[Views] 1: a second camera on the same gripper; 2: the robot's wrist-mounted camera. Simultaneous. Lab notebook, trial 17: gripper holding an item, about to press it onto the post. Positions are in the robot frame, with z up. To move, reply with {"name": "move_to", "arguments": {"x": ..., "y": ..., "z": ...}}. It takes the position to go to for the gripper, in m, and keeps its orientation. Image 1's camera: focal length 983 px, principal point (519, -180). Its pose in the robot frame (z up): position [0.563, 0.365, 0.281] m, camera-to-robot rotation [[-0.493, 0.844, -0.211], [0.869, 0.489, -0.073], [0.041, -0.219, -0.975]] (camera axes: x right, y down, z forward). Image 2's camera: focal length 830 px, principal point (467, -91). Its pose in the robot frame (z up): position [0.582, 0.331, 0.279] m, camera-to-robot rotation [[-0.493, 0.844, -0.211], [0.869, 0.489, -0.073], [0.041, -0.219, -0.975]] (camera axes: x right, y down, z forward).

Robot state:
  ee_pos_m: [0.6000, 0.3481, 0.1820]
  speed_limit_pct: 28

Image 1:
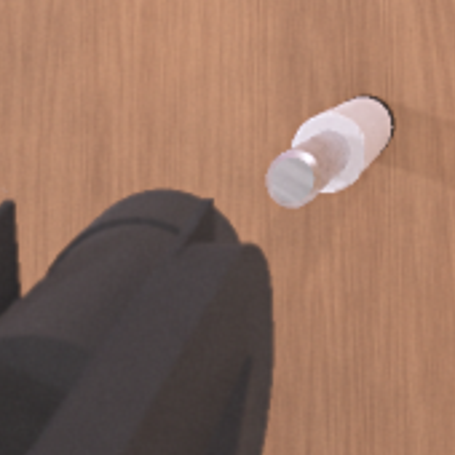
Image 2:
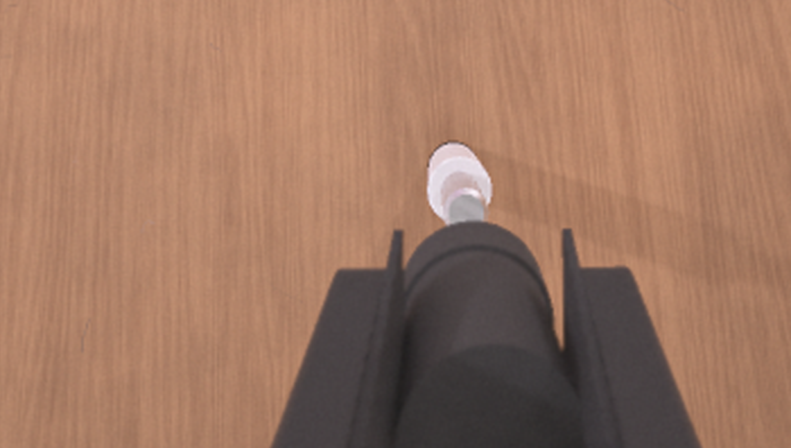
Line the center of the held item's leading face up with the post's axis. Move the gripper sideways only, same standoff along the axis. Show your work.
Now at [0.6000, 0.3481, 0.1820]
Move by [-0.0018, 0.0011, 0.0000]
x: 0.6000 - 0.0018 = 0.5982
y: 0.3481 + 0.0011 = 0.3492
z: 0.1820 + 0.0000 = 0.1820
So: {"name": "move_to", "arguments": {"x": 0.5982, "y": 0.3492, "z": 0.1820}}
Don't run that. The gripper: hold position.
{"name": "move_to", "arguments": {"x": 0.6000, "y": 0.3481, "z": 0.1820}}
